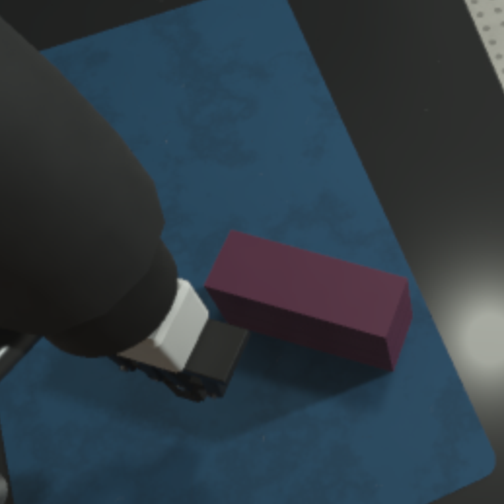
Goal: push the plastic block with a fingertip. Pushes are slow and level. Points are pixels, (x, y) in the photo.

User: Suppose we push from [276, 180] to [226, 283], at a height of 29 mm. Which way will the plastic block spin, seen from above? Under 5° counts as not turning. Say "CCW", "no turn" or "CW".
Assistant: CCW
